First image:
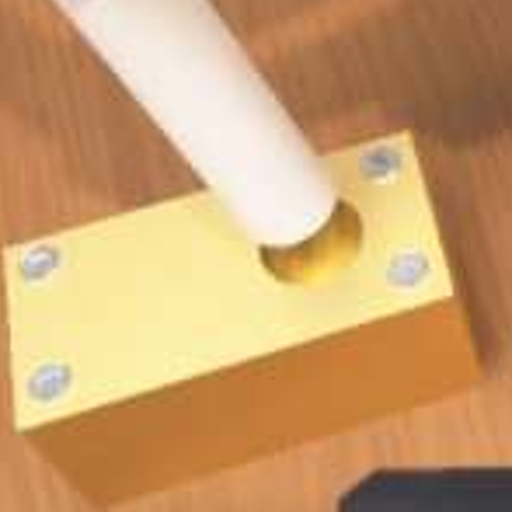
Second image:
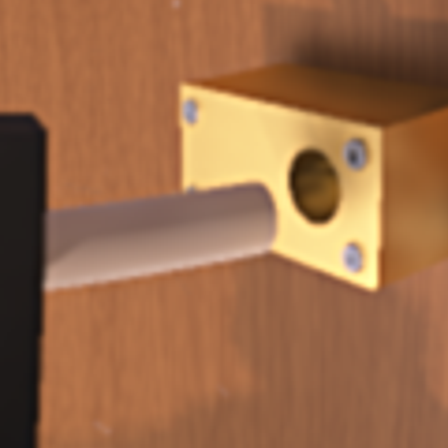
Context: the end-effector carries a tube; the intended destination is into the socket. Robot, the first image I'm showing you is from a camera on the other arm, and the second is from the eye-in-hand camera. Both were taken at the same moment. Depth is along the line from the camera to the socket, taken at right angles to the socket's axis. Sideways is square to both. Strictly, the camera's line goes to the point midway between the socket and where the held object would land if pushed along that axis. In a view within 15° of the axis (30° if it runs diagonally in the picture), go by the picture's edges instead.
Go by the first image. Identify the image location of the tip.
(289, 203)
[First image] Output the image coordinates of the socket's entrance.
(311, 240)
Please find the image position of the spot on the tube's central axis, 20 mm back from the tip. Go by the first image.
(230, 126)
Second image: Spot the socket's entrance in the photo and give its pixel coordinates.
(313, 187)
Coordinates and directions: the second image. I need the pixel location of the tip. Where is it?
(258, 216)
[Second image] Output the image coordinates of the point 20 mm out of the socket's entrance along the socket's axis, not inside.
(235, 210)
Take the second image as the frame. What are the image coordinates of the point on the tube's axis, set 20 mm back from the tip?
(166, 232)
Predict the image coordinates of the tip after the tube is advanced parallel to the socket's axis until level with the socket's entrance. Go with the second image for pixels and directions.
(313, 199)
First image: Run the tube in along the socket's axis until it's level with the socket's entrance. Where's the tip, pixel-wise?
(314, 253)
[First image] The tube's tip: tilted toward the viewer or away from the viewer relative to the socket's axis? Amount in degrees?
4° toward
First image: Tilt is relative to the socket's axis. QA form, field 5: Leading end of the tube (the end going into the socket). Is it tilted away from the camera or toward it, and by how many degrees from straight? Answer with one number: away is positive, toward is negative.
-4°
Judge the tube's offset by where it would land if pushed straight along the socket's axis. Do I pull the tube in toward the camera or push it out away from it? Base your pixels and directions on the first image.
Push it out away from the camera, 2.5 mm.
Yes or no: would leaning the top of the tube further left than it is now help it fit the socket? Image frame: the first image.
no
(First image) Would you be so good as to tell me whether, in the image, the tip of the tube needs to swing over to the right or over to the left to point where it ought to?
It needs to swing 7° over to the left.
